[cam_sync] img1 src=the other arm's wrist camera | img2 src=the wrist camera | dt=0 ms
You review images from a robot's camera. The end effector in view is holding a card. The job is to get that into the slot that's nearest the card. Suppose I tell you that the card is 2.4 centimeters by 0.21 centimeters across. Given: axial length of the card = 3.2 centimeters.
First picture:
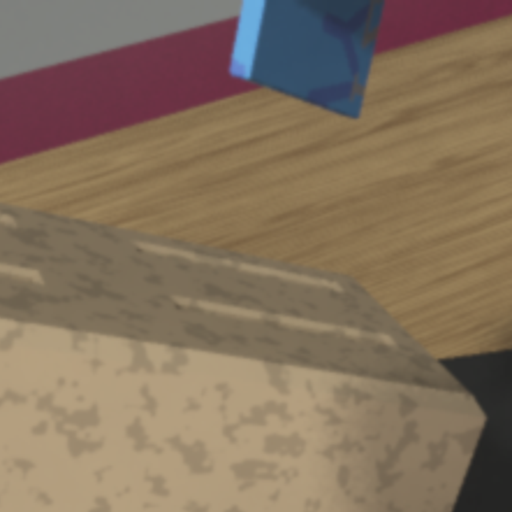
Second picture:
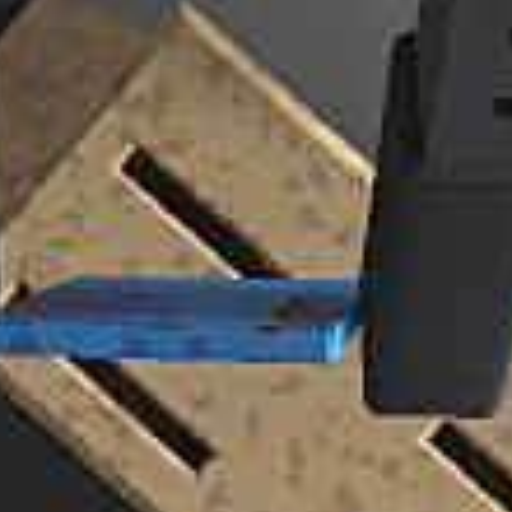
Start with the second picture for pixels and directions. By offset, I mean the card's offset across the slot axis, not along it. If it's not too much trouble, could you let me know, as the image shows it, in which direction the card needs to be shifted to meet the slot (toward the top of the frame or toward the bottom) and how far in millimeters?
Toward the top of the frame, 5 mm
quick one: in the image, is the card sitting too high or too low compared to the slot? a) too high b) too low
b
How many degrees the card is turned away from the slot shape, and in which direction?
40° counterclockwise
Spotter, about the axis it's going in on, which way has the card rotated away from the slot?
Counterclockwise
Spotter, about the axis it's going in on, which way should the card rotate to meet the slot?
Clockwise
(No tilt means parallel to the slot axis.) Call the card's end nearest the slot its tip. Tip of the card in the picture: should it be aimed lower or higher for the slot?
lower
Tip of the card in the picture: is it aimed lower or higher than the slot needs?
higher
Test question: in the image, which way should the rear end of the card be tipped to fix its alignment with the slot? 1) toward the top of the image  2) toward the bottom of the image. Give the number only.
1
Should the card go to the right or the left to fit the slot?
It should go to the left.
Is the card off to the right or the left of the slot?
It's off to the right.
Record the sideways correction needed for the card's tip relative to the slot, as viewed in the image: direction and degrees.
Left, 7°
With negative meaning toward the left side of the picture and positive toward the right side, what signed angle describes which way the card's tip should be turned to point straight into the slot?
-7°
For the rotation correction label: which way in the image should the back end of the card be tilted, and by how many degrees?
Right, 7°
